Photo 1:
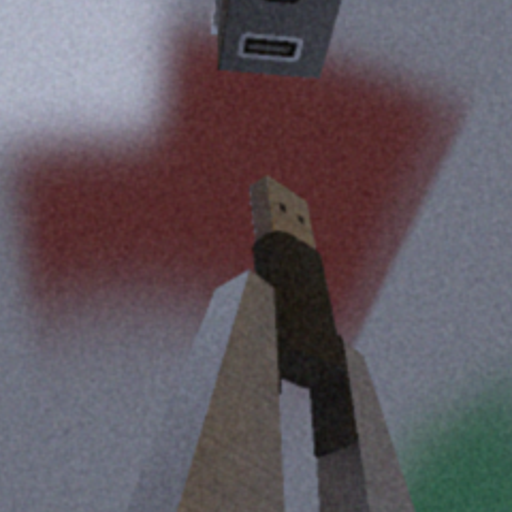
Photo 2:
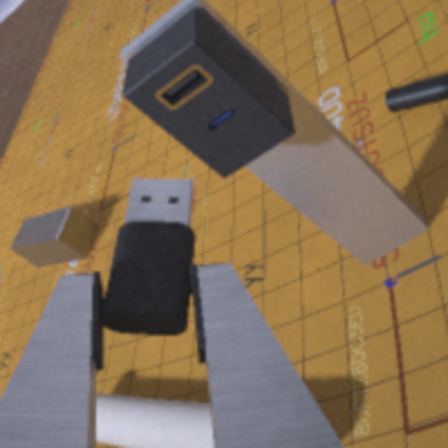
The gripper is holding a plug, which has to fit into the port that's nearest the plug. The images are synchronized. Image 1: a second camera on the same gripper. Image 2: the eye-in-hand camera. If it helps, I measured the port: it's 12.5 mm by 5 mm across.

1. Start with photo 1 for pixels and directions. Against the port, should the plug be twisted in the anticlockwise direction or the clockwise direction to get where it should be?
anticlockwise
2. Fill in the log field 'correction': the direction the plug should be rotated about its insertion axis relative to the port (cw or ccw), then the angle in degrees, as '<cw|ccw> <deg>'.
ccw 40
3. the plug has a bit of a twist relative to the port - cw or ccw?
cw
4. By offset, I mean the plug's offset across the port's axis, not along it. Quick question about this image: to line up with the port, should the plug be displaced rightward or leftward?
It should be displaced rightward.
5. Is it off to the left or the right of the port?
left
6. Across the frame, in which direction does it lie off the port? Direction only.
left
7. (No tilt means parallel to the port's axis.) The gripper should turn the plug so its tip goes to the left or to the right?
So the tip goes to the right.
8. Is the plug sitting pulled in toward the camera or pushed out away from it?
Pushed out away from the camera, 4.7 mm.
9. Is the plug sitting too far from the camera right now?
Yes
